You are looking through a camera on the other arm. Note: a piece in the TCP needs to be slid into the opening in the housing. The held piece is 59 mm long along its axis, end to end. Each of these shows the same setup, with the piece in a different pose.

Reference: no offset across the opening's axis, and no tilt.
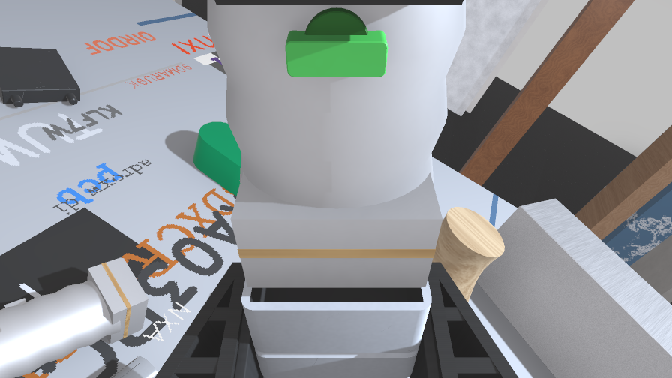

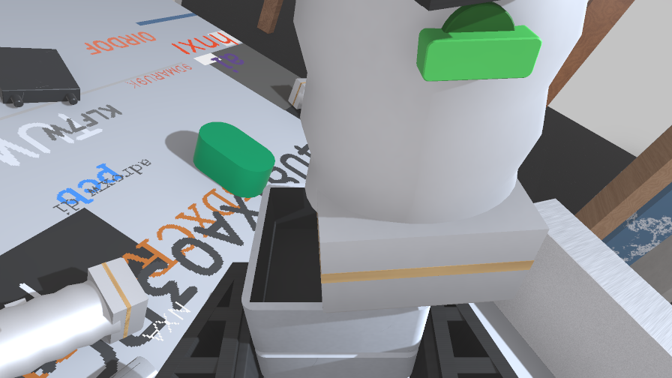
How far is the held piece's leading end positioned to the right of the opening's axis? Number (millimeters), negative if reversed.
9.9

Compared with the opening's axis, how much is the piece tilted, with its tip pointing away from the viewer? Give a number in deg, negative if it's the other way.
0.0
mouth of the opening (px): (336, 237)
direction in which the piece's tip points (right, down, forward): [0.00, 0.74, 0.67]

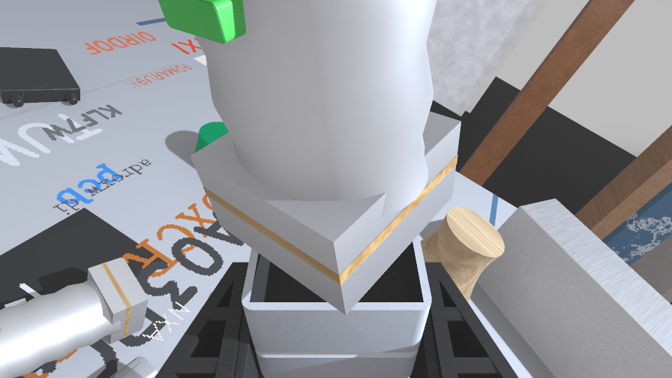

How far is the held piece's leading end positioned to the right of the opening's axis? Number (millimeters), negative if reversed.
0.0

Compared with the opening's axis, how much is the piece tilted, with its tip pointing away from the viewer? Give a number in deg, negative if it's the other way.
0.5
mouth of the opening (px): (336, 237)
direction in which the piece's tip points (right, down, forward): [0.11, 0.73, 0.68]

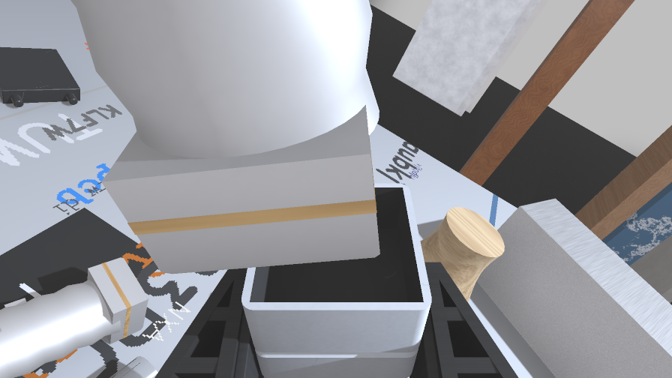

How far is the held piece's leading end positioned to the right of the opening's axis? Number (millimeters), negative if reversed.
-7.7

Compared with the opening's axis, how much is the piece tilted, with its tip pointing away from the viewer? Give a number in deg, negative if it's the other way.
-1.8
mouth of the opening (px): (336, 237)
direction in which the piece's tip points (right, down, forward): [0.13, 0.75, 0.65]

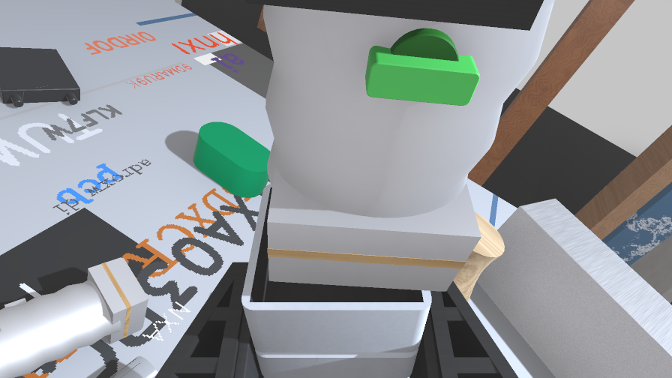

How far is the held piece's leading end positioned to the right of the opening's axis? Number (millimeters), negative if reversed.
3.0

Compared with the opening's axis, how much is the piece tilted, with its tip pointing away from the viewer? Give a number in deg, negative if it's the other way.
6.5
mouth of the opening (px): (336, 237)
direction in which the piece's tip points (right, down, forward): [-0.11, 0.65, 0.75]

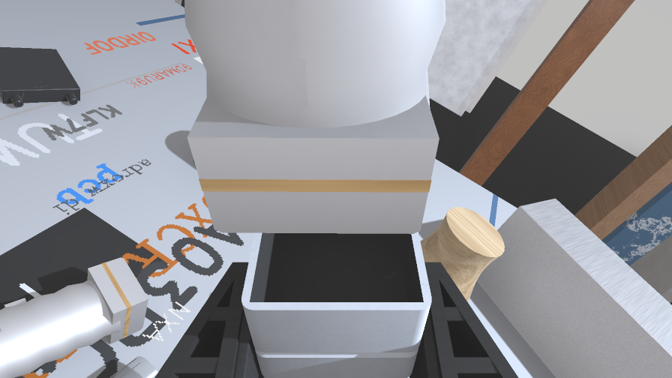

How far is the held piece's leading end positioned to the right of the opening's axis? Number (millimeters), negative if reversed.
-2.2

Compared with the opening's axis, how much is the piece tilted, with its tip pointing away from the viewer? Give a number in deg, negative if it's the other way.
0.0
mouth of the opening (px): (336, 237)
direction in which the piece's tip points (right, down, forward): [0.00, 0.74, 0.67]

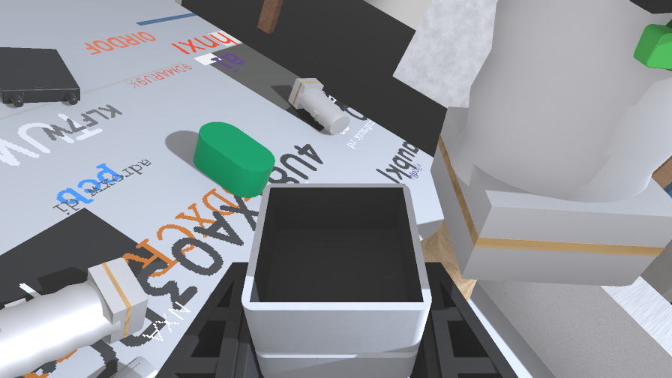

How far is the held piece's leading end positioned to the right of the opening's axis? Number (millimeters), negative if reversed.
27.6

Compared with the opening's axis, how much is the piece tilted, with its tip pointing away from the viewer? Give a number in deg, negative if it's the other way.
-3.2
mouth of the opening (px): (336, 237)
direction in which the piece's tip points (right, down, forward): [-0.08, 0.76, 0.64]

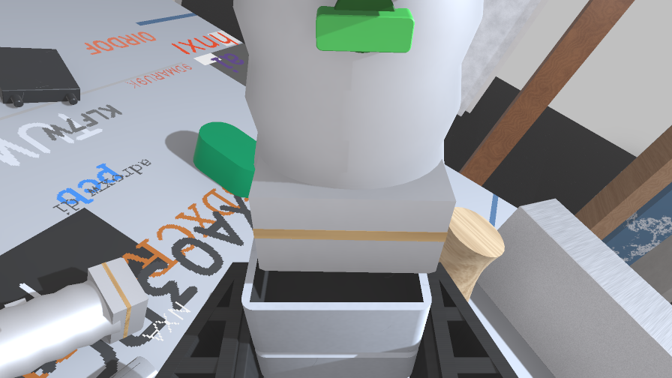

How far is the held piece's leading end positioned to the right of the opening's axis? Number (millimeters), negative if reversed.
1.5

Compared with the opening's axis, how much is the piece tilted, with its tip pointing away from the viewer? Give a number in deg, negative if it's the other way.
-1.4
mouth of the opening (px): (336, 237)
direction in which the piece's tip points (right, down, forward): [-0.03, 0.76, 0.65]
